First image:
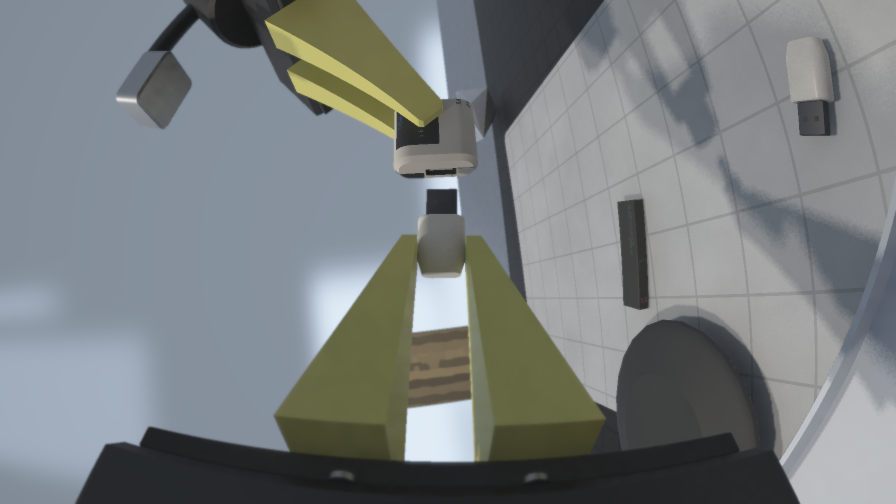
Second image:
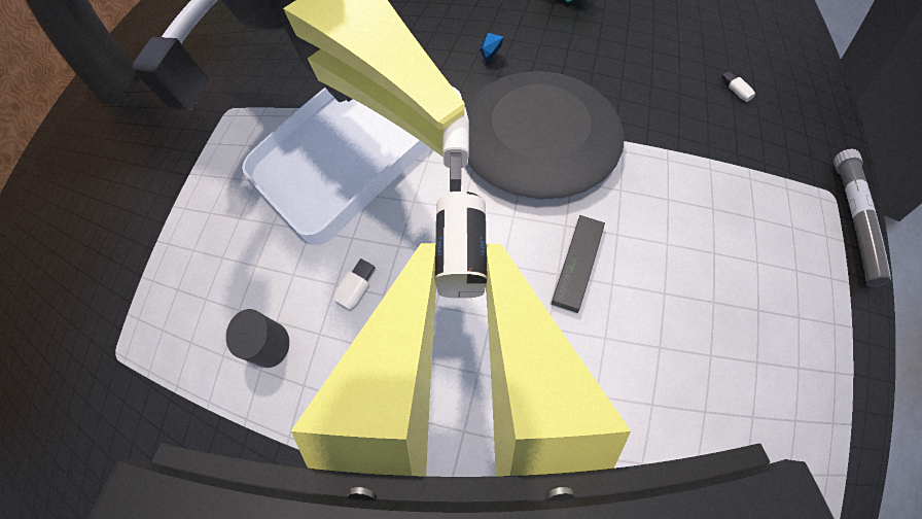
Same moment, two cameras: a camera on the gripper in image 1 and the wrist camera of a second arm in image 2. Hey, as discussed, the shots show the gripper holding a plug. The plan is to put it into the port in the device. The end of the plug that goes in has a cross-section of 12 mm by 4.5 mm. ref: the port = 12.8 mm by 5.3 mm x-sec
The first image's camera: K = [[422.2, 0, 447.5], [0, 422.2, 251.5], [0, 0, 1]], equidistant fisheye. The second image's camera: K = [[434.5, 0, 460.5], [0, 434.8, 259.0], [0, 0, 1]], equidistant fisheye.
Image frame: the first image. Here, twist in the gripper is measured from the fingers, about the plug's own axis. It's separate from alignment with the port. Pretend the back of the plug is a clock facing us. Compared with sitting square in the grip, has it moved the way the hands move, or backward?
It has moved backward, 3°.
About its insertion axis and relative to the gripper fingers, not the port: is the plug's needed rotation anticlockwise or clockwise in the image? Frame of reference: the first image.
clockwise
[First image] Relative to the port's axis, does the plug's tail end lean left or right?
left
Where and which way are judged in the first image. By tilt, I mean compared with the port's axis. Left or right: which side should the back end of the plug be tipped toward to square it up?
Right
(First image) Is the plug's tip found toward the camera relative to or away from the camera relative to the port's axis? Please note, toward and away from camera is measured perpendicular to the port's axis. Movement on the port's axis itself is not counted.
toward
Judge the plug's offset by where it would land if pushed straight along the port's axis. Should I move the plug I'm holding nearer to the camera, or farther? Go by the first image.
I should move it farther.
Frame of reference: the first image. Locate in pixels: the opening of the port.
(441, 171)
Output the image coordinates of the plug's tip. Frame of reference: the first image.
(442, 191)
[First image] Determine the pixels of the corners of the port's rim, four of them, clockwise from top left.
(425, 169), (456, 167), (456, 174), (426, 175)
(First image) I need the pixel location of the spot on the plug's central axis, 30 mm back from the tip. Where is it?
(441, 264)
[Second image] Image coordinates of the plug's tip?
(455, 186)
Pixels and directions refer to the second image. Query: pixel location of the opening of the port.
(465, 211)
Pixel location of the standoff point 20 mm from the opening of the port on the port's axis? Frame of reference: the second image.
(465, 166)
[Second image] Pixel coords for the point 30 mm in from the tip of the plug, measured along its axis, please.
(455, 122)
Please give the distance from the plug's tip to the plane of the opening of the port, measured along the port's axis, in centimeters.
1.1 cm
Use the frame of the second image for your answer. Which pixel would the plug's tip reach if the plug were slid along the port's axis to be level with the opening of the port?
(455, 211)
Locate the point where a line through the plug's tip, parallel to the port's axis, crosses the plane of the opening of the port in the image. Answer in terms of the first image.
(441, 166)
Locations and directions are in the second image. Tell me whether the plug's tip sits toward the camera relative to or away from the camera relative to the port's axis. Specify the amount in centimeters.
0.0 cm
